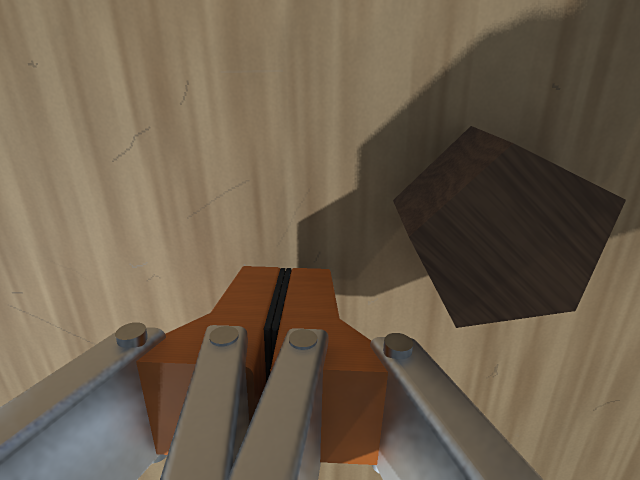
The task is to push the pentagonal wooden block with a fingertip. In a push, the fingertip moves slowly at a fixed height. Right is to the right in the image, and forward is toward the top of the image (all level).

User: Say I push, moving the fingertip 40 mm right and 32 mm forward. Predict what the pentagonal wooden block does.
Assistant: It slides, and turns clockwise by about 35° (seen from above).

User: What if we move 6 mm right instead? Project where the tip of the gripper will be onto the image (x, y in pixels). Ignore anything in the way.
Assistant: [312, 306]

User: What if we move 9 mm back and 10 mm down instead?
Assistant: [292, 311]

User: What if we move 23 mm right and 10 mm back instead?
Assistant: [380, 342]

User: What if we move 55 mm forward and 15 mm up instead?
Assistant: [262, 55]

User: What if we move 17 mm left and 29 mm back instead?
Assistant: [227, 393]
